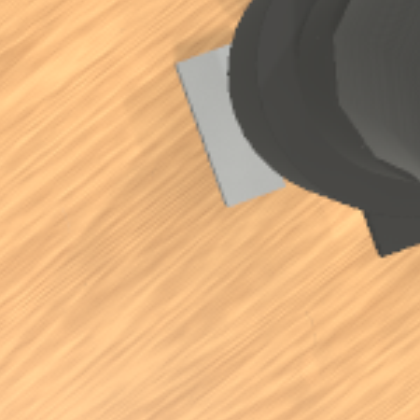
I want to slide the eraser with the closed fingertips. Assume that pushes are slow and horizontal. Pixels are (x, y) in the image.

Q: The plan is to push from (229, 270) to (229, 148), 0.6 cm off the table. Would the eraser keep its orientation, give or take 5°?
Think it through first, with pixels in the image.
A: In the image, it goes mostly up.
The center of mass is at (229, 124).
The push's line passes through the center of mass.
Pushing up, through the center of mass, slides it with almost no turn.
Answer: Yes
